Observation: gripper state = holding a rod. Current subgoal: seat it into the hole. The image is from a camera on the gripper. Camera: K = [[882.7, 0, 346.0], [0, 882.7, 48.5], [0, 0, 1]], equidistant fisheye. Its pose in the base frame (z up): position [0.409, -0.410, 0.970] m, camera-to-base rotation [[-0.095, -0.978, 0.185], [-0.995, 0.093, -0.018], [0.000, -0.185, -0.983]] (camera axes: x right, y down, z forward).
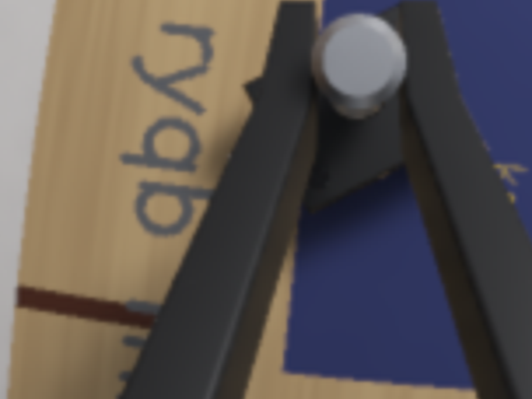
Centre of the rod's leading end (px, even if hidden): (357, 90)
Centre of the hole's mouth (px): (358, 92)
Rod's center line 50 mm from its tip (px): (358, 73)
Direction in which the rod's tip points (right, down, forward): [0.01, 0.10, 1.00]
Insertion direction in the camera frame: [0.00, 0.19, 0.98]

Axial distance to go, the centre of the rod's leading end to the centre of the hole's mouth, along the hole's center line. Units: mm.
Can't tell exactly from nearly end-on: probably 0 to 11 mm. A look from the side would help.
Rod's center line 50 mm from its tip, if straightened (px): (361, 45)
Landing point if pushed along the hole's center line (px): (357, 95)

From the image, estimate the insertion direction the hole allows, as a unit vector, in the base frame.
[0.00, 0.00, -1.00]

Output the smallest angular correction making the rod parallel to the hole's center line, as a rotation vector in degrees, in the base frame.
[1, 5, 0]

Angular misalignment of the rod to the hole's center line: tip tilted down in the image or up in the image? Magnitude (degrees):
Up, 5 degrees
